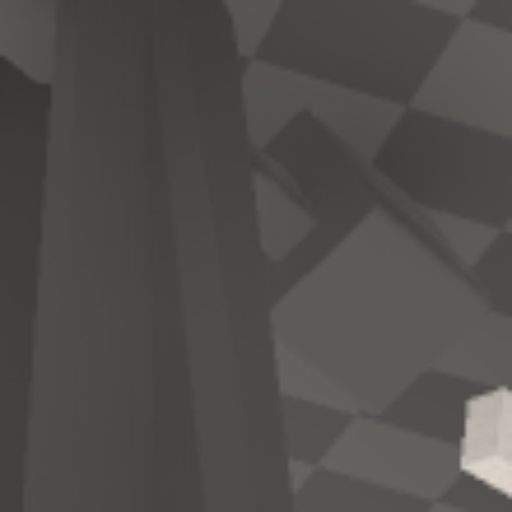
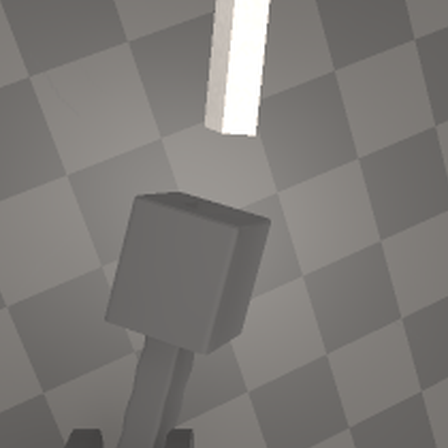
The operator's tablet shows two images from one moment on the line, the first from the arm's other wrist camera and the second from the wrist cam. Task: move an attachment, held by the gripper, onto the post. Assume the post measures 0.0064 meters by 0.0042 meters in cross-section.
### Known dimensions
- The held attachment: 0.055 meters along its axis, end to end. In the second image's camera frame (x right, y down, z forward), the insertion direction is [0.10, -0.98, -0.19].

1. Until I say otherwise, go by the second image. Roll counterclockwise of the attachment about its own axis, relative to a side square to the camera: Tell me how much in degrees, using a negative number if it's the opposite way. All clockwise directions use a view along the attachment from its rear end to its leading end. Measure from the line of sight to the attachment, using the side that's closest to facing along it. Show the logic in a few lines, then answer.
Across its leading end, its midline runs from (156, 192) to (258, 223)
Square to the camera, that would run from (152, 193) to (259, 221)
So it's rolled about 17° counterclockwise
Final answer: +17
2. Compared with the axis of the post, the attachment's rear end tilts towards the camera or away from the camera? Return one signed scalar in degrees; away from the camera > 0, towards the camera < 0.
-3
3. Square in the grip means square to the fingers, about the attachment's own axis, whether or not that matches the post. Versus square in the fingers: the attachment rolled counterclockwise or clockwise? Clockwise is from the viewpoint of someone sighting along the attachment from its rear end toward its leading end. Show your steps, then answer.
Across its leading end, its midline runs from (156, 192) to (258, 223)
Square in the fingers, that would run from (153, 193) to (260, 221)
So it's rolled about 16° counterclockwise
Final answer: Counterclockwise
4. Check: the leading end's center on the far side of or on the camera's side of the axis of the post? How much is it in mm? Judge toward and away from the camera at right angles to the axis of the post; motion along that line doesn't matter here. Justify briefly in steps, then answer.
The second image: leading end at (206, 207), post at (229, 130)
The first image: leading end at (398, 309), post at (482, 427)
Let g be the gap along the axis, d the offset away from the second image's camera, and s the offset to the right in the second image
s ≈ -1.9 mm
In the second image it looks 10.0 mm out along the axis: 1.0 g - 0.1 d = 10.0
In the first image it looks -5.0 mm across the axis (down is positive): -0.57 d + 0.82 s = -5.0
Solving: g = 10.6 mm, d = 6.0 mm
Final answer: 6.0 mm to the far side
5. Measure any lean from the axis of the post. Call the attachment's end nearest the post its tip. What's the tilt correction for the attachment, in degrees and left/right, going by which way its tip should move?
9° left
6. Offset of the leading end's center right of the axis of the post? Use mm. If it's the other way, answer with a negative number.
-1.9
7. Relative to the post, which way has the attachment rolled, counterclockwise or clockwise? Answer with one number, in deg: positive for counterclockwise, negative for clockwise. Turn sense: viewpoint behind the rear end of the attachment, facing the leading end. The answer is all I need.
+38
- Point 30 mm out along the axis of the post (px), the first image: (215, 270)
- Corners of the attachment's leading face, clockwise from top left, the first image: (306, 313), (419, 202), (497, 304), (375, 422)
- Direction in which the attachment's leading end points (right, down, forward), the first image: [0.67, 0.55, 0.51]
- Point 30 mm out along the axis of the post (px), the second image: (205, 369)
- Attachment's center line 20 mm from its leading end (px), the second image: (168, 355)
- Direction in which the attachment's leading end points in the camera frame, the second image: [0.26, -0.96, -0.13]
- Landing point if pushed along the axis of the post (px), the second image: (214, 124)
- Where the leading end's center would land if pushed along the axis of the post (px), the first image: (487, 362)
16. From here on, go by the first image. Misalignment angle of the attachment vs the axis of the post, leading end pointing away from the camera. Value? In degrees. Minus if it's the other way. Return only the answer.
+7
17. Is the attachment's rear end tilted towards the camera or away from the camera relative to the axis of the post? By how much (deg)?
7 degrees towards
